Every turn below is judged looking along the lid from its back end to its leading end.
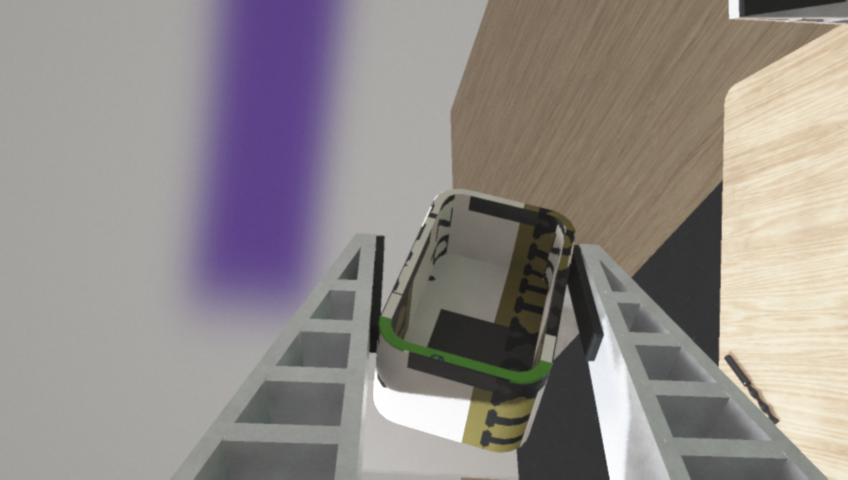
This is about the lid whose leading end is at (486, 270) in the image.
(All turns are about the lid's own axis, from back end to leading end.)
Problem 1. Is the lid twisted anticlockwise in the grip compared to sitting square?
Yes

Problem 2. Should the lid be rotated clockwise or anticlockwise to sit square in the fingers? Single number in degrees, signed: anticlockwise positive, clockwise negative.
-16
